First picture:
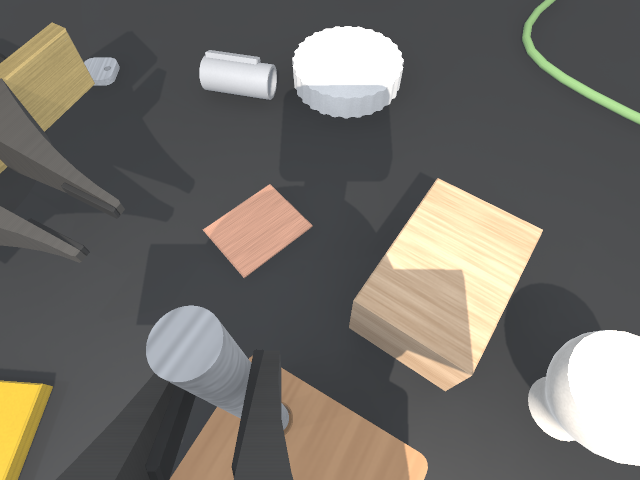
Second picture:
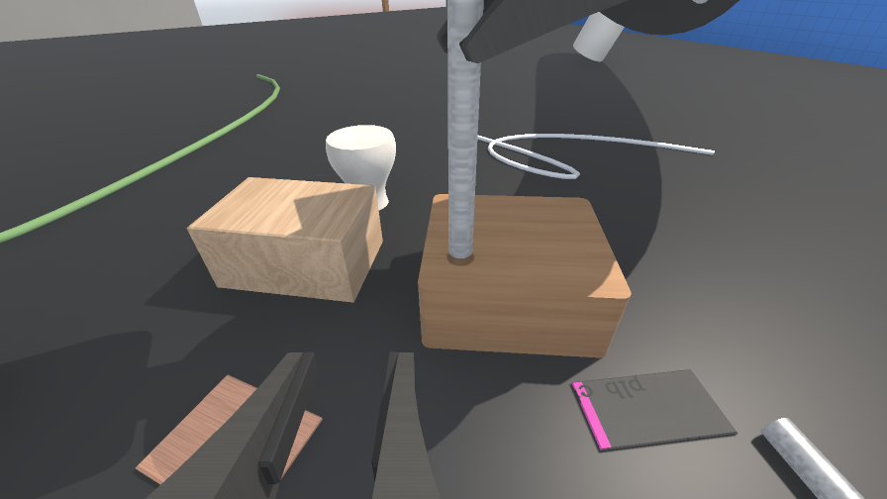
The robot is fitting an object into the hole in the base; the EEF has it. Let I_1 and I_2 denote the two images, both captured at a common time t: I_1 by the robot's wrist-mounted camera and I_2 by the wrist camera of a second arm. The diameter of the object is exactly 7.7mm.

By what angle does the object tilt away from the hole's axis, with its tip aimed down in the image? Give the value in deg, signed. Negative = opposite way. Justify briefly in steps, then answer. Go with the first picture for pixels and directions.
Tip at (274, 418)
50 mm back along its center line: (239, 388)
If it were straight, that would be at (239, 389)
The difference has a component of 1.8 px up in the image
At about 6.52 px/mm, that's 1.8 / 6.52 = 0.3 mm
Its back end leans asin(0.3 / 50) = 0° that way
Answer: 0
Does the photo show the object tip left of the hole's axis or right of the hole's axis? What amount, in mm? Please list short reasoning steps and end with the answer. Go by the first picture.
Tip at (274, 418), hole at (276, 419)
Gap along the axis ≈ 2.4 mm
Pushed straight in, it lands at (275, 419)
Its miss has a component of 0.2 px left
Scale that way ≈ 3.59 px/mm
Offset = 0.2 / 3.59 = 0.1 mm
Answer: Left, 0.1 mm
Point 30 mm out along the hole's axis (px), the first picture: (260, 406)
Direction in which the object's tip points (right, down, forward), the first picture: [0.02, 0.49, 0.87]
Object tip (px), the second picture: (460, 250)
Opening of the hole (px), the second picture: (460, 256)
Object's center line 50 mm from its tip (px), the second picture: (463, 90)
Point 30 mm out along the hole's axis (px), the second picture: (462, 173)
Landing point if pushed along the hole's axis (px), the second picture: (460, 256)
